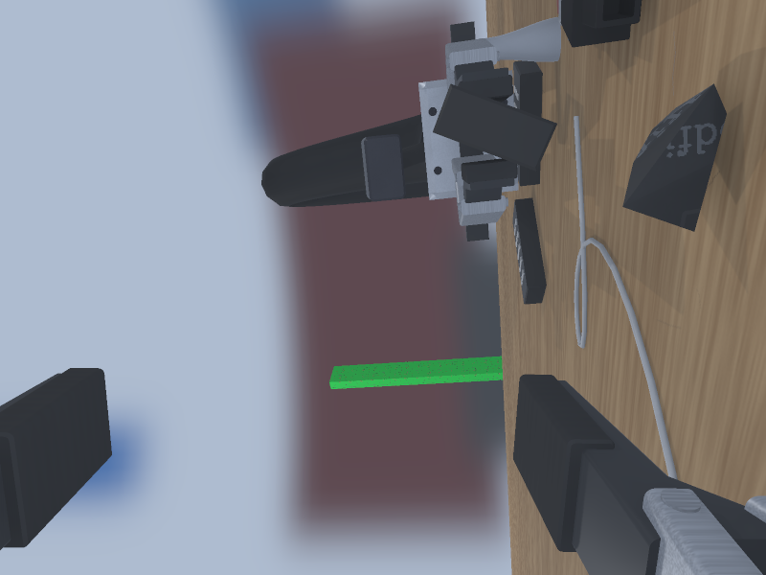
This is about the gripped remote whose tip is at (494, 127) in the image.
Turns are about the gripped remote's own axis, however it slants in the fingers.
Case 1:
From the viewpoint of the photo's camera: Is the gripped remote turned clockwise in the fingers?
Yes
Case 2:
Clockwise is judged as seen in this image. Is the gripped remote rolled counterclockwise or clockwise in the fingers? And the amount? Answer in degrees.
Clockwise, 26.7°
